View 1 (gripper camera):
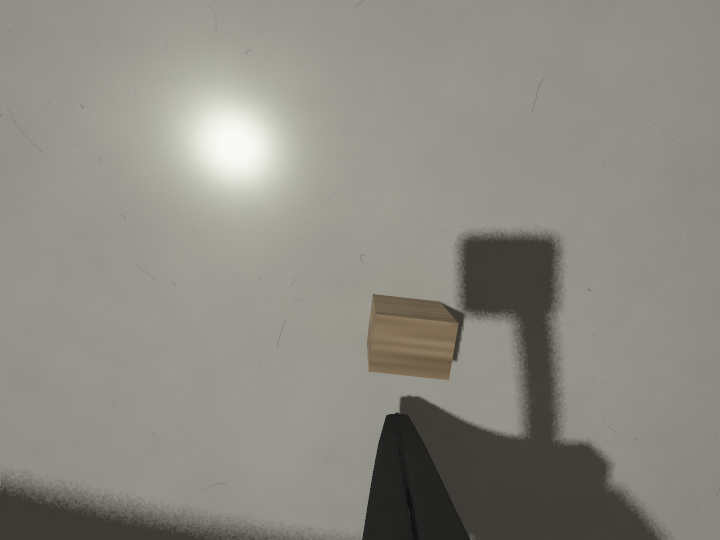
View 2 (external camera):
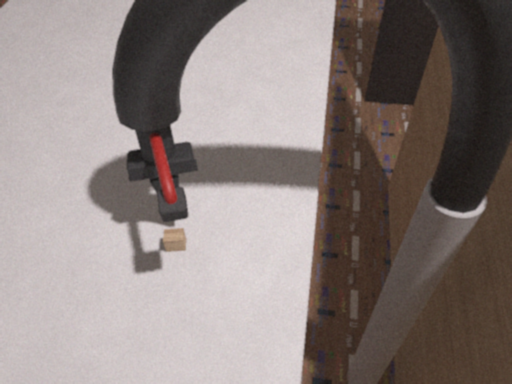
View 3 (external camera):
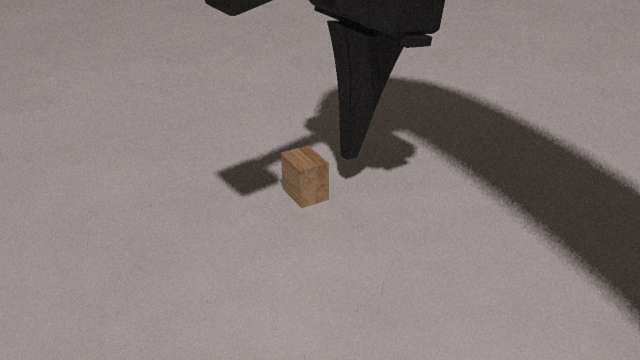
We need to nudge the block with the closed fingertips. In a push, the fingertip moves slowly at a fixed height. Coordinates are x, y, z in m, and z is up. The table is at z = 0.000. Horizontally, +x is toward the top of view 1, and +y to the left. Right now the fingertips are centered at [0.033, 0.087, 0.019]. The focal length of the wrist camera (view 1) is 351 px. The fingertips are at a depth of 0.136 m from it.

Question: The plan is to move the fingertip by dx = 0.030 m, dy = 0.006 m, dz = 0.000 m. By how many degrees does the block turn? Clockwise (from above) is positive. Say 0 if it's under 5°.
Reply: 28

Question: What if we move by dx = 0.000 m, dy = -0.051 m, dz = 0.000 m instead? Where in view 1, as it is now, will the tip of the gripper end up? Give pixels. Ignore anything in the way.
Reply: [528, 421]

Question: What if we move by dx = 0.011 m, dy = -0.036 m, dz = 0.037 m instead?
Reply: [539, 464]
